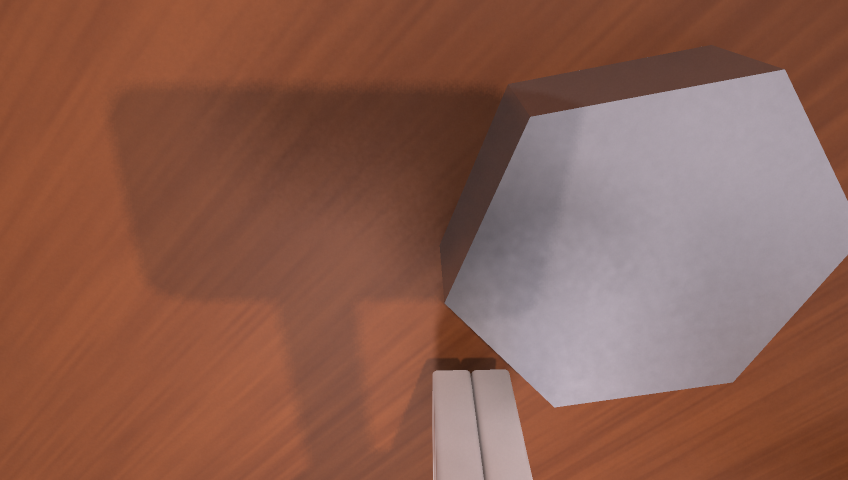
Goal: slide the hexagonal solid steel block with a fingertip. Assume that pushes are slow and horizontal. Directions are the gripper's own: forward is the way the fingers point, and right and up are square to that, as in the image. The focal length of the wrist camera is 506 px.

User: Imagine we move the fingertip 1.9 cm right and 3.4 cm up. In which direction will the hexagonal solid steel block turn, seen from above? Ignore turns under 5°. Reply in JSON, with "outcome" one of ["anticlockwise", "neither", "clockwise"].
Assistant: {"outcome": "neither"}

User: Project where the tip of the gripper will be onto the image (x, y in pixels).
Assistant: (585, 268)
